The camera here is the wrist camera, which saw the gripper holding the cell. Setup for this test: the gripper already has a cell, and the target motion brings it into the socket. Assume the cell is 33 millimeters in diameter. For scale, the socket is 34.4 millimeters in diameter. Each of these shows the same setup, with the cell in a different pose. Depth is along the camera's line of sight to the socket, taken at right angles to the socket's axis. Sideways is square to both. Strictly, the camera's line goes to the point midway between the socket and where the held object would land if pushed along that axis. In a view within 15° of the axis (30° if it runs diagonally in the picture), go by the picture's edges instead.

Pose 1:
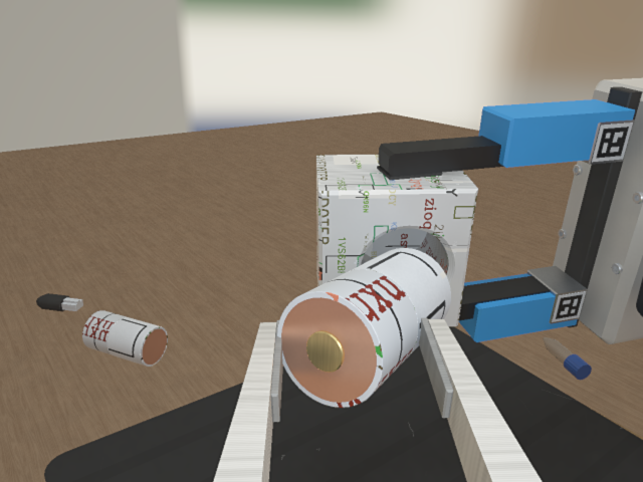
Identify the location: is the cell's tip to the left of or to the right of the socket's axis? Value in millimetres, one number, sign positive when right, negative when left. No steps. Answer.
-1.6
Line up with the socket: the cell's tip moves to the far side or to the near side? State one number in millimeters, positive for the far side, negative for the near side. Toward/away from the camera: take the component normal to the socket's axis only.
-3.0
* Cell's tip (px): [407, 291]
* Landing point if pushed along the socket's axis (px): [403, 278]
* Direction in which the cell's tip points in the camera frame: [0.51, -0.18, 0.84]

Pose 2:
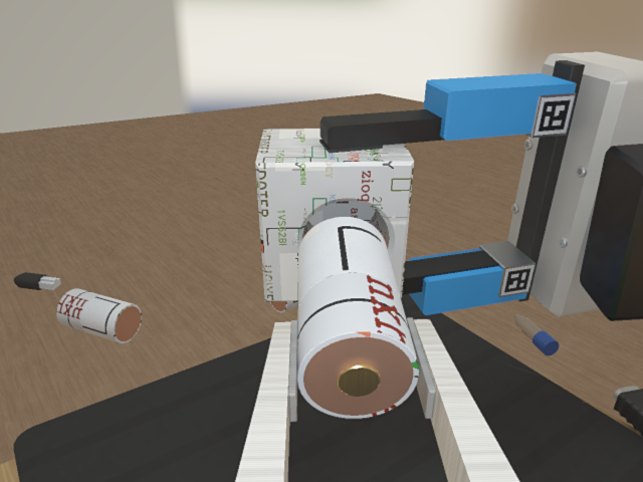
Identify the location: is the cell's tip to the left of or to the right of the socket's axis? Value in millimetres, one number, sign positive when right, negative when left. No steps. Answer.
-2.0
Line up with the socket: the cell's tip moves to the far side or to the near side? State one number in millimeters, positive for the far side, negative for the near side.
+1.0
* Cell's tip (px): [342, 255]
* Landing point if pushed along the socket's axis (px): [340, 241]
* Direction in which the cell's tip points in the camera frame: [-0.03, -0.52, 0.85]

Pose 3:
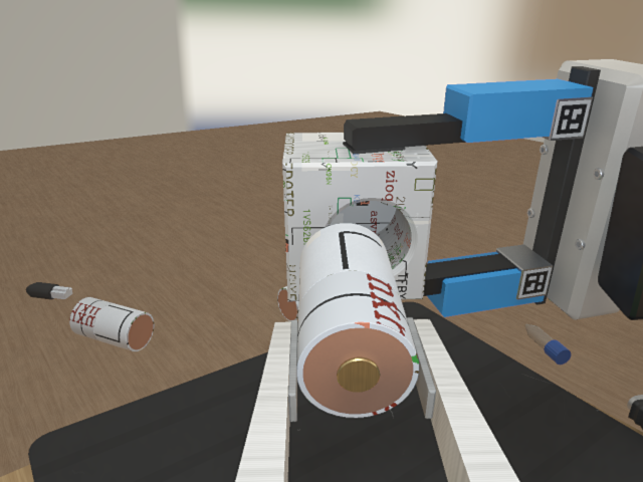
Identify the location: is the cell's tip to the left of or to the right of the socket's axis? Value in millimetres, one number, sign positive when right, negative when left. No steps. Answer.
-11.1
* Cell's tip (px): [343, 262]
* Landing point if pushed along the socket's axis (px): [341, 246]
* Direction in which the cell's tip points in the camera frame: [-0.02, -0.45, 0.89]

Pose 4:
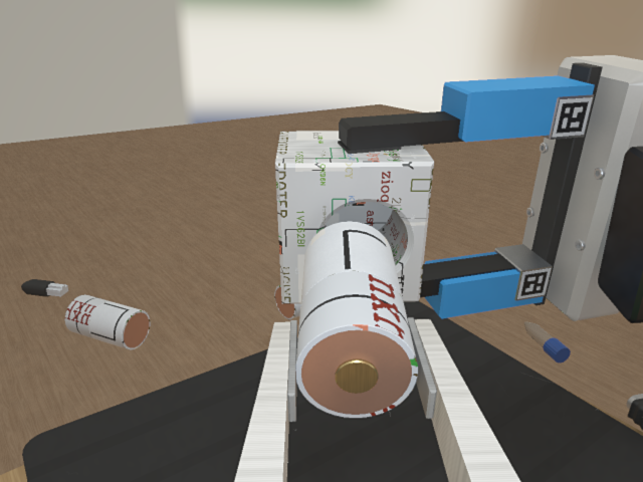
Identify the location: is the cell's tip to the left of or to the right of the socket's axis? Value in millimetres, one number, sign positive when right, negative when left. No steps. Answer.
-7.2
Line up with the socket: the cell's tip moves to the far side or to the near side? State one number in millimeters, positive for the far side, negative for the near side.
-0.6
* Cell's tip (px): [348, 260]
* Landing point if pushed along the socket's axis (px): [346, 249]
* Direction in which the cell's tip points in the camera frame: [0.01, -0.47, 0.88]

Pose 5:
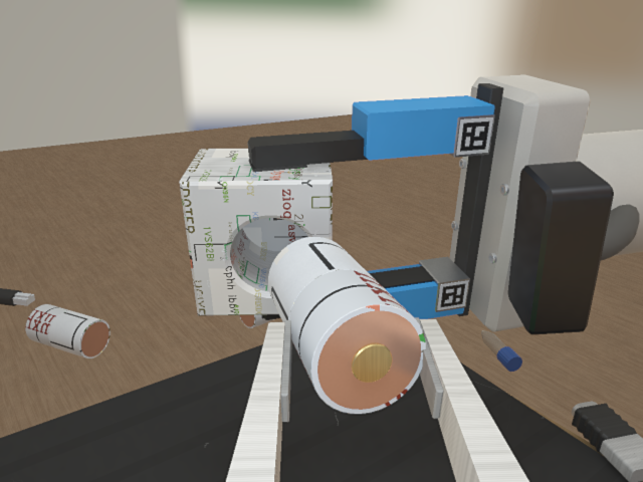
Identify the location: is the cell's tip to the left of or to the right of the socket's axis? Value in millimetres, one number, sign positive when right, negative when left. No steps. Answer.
+15.4
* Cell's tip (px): [310, 278]
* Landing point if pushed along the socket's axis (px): [310, 258]
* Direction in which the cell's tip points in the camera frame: [-0.28, -0.30, 0.91]

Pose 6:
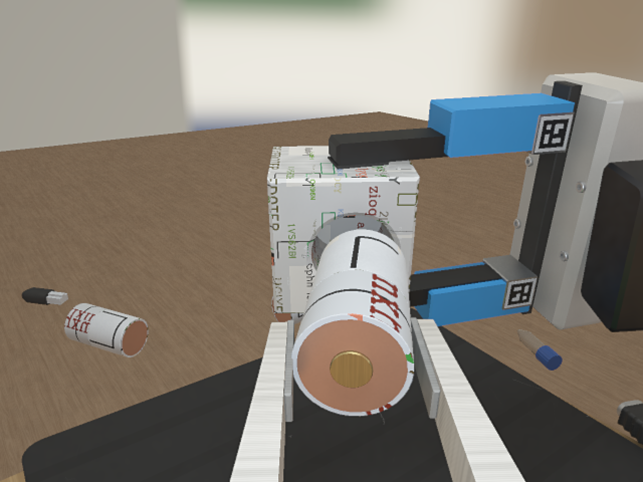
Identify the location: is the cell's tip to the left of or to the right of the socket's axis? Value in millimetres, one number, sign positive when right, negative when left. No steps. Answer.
+2.3
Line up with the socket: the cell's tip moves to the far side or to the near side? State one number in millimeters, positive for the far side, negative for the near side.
+1.2
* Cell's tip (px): [362, 269]
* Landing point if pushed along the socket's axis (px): [359, 252]
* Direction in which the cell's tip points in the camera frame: [0.12, -0.38, 0.92]

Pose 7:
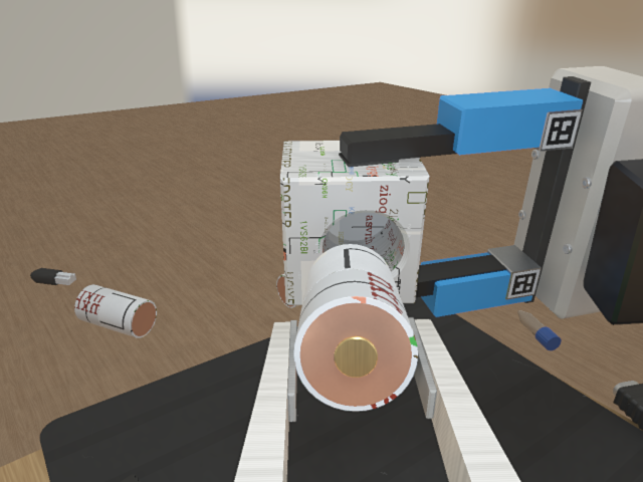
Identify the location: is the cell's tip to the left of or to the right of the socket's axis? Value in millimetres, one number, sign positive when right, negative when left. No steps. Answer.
-7.7
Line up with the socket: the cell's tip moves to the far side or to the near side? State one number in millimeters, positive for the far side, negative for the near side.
-1.7
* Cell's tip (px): [349, 285]
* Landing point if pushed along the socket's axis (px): [346, 257]
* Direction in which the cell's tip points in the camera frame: [0.03, -0.22, 0.98]

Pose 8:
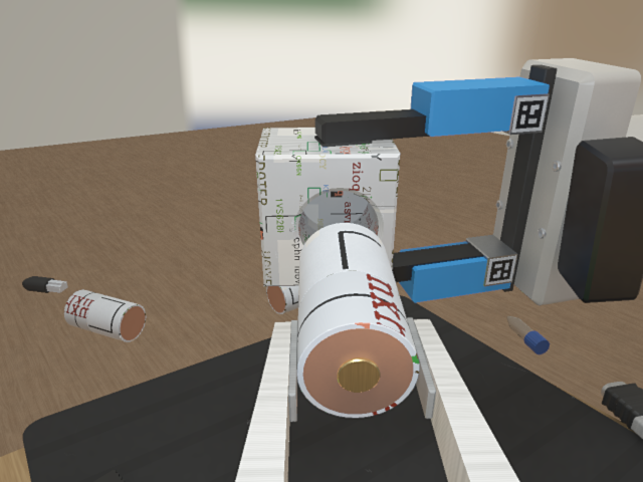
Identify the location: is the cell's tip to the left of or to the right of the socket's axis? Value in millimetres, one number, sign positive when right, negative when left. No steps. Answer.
0.0
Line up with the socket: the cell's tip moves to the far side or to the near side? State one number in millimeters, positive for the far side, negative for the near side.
0.0
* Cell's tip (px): [343, 262]
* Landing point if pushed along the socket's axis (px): [338, 230]
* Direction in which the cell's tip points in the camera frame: [-0.03, -0.45, 0.89]
